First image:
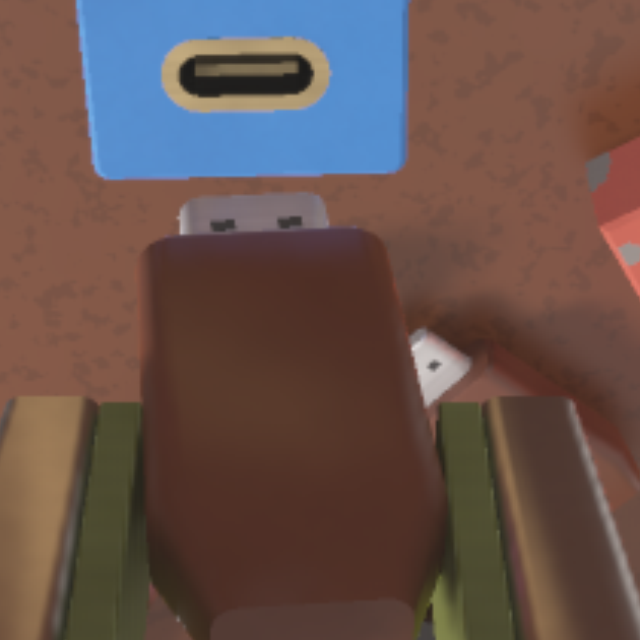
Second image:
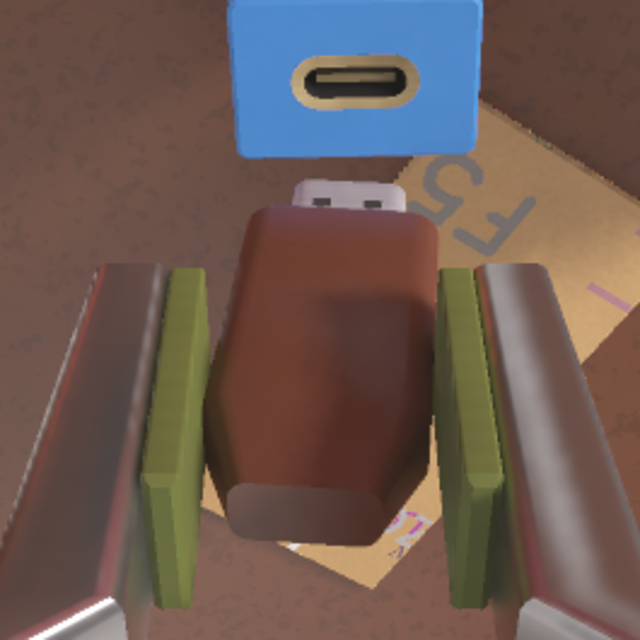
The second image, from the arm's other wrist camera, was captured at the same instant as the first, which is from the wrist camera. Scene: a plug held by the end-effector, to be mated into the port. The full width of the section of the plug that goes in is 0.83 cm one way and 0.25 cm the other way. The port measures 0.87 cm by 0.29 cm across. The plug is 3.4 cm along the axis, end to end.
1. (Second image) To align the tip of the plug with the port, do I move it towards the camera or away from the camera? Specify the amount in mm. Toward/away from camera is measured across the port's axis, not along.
Away, 0.1 mm
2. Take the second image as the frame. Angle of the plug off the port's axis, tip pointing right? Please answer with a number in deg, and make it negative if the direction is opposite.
5
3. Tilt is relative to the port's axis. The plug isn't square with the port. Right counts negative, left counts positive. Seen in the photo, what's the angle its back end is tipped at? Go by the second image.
5°
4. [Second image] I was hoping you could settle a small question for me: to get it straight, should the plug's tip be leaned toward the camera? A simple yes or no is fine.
Yes
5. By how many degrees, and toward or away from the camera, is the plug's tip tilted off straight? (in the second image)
2 degrees, away from the camera.
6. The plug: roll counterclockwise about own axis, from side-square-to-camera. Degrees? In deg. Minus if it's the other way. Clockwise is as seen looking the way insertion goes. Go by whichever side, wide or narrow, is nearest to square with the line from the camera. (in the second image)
6
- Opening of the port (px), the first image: (245, 74)
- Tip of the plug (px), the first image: (252, 211)
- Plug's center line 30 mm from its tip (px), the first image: (304, 580)
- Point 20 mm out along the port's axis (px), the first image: (238, 233)
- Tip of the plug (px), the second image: (350, 194)
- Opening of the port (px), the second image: (355, 82)
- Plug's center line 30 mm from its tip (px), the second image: (310, 470)
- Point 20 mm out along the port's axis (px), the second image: (361, 214)
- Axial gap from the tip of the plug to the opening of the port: 17.4 mm
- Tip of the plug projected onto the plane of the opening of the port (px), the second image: (346, 81)
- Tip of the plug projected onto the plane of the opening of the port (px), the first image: (257, 75)
